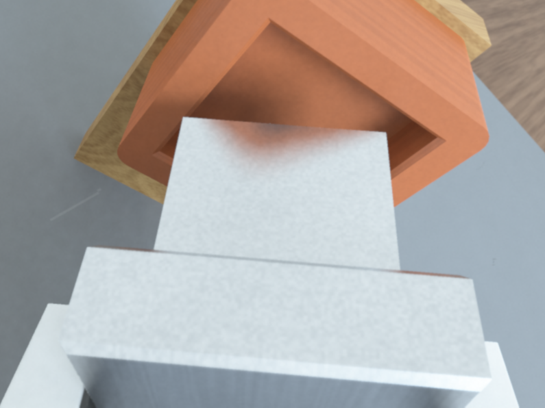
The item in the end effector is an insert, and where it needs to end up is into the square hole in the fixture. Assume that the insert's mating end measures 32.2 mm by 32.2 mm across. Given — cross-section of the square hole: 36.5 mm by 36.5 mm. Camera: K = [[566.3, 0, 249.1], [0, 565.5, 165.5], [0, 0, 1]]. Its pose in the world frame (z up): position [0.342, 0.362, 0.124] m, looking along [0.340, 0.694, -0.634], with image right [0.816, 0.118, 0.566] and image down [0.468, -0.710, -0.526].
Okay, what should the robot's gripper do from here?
Swing the insert's back end 2 degrees to the left and 4 degrees toward the viewer, pivoting on its leading end. Turn it 33 degrees clockwise, as seen from its back end. Move the insert 2 mm to the right and 4 mm toward the viewer. Then slide it straight in.
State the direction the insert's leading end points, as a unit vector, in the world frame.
[-0.07, 1.00, 0.04]
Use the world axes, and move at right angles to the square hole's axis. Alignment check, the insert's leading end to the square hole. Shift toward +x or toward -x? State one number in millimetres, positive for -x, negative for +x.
0
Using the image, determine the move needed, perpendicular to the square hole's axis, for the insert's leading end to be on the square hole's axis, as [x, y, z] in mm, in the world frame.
[-0.5, 0.0, 3.9]
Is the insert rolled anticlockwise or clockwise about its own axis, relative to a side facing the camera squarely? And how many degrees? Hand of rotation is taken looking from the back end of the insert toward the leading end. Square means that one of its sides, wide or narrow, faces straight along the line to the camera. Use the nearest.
clockwise, 1 degree
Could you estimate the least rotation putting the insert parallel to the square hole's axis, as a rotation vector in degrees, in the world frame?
[-2, 0, -4]
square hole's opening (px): [291, 148]
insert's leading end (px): [277, 182]
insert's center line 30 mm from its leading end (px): [267, 340]
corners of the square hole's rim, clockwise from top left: [269, 25], [438, 141], [306, 235], [158, 154]
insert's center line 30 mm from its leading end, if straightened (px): [260, 333]
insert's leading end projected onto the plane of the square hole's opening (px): [280, 160]
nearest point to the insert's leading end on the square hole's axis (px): [288, 169]
